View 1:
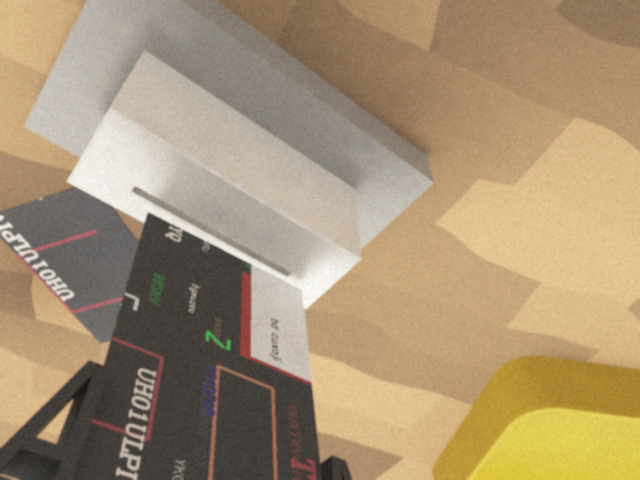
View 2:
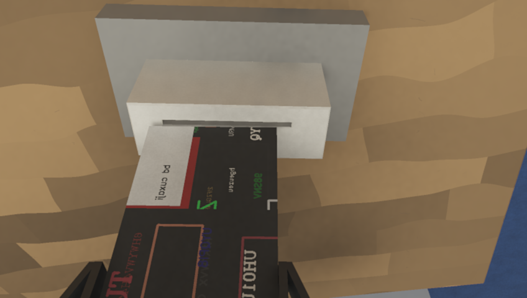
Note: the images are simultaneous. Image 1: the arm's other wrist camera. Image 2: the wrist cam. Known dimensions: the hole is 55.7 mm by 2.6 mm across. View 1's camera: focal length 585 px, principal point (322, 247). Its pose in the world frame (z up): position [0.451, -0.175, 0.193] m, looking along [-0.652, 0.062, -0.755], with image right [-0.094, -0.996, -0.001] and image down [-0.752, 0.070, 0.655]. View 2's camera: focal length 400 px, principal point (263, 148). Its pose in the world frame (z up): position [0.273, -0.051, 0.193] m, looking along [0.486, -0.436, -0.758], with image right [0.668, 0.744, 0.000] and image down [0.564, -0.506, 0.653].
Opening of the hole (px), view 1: (216, 235)
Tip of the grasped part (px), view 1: (229, 253)
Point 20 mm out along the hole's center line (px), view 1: (206, 281)
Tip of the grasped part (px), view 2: (213, 127)
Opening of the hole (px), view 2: (227, 124)
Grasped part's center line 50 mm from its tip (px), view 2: (198, 232)
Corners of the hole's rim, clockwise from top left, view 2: (161, 120), (291, 123), (291, 127), (162, 125)
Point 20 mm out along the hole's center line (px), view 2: (223, 155)
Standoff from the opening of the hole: 3.4 mm
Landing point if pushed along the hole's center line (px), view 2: (213, 122)
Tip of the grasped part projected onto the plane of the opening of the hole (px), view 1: (230, 246)
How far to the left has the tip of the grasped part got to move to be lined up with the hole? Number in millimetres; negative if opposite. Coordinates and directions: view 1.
4.9
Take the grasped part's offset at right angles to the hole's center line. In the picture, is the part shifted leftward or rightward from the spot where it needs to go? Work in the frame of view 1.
It's shifted rightward.
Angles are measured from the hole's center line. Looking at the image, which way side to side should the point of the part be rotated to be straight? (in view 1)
Right
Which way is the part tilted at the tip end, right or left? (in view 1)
Left
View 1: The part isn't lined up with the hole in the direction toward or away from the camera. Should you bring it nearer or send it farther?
Nearer
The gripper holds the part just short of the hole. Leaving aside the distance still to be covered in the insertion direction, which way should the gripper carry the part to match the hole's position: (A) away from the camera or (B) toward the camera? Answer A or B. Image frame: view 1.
B
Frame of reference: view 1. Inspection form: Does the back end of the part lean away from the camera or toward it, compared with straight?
The back end leans 7° toward the camera.
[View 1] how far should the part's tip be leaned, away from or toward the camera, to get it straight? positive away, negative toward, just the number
-7°
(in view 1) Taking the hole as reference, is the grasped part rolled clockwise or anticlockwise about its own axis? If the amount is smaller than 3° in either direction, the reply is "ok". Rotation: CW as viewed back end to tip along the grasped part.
ok
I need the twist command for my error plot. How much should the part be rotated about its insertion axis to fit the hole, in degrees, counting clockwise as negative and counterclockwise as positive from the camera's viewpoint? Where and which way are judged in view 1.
-2°
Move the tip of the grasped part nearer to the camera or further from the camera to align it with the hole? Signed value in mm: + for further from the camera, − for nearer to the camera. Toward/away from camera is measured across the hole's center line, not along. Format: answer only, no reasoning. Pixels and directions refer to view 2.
0.0
